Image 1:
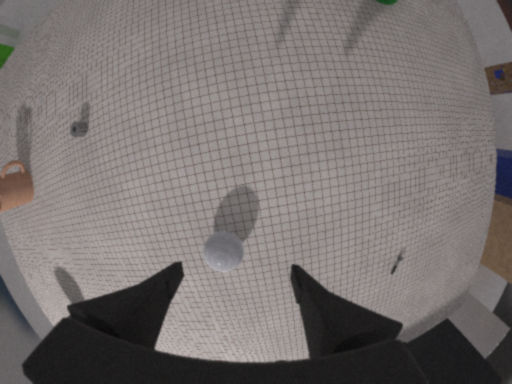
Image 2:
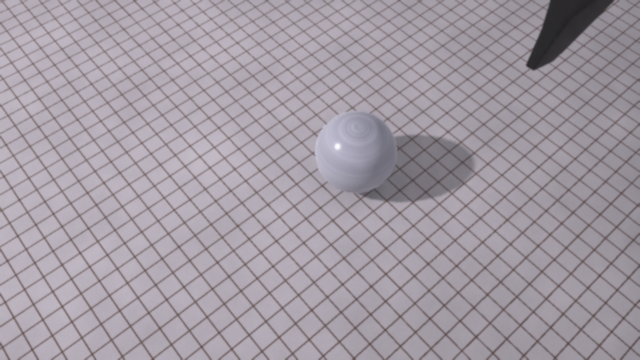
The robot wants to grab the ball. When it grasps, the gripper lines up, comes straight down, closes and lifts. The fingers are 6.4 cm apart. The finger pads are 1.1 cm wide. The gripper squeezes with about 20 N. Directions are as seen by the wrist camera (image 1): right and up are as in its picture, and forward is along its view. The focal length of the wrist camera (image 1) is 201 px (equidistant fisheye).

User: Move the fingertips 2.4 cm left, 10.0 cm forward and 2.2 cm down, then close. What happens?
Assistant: It's held firmly, and lifts cleanly.

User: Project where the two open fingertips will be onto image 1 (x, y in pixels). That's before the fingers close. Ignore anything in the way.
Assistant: [195, 253] and [252, 255]
